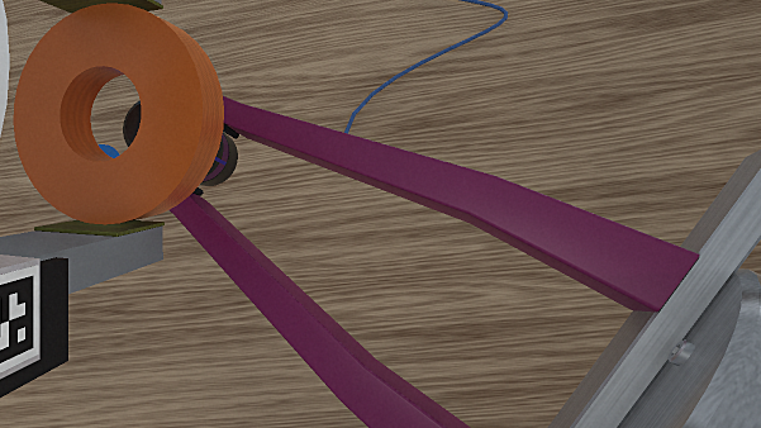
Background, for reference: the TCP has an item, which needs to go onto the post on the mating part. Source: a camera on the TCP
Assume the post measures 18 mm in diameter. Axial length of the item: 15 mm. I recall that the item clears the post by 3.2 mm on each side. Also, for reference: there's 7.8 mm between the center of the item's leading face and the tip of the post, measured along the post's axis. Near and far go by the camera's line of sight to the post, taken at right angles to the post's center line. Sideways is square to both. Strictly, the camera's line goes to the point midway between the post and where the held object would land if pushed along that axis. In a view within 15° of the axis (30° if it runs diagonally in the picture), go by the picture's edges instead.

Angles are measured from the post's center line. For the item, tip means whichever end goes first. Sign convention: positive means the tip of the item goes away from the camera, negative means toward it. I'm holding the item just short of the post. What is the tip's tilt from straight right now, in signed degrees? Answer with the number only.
5
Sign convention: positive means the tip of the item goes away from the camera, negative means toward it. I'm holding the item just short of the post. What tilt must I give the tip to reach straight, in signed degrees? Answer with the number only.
-5
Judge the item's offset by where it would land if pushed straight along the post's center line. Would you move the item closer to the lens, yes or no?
Yes
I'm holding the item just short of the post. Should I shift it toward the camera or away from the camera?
I should shift it toward the camera.
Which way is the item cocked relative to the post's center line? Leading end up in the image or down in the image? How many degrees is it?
9° up
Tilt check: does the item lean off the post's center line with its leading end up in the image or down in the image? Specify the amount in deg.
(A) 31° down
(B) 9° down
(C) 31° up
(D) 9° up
D
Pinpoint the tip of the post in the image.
[146, 124]
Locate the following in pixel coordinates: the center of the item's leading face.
[127, 117]
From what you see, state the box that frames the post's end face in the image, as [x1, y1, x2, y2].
[125, 101, 168, 147]
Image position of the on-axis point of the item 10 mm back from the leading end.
[109, 115]
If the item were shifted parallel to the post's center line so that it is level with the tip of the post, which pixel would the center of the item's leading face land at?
[140, 124]
